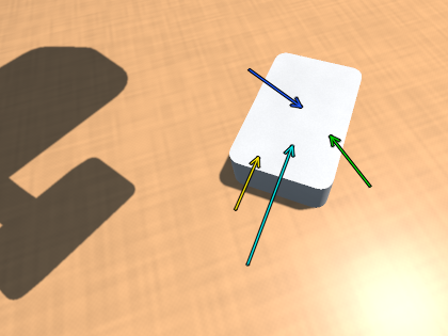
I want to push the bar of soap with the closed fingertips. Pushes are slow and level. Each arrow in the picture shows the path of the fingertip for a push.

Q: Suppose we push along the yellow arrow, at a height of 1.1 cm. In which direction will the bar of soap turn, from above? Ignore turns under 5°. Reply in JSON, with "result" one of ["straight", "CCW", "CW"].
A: {"result": "CW"}
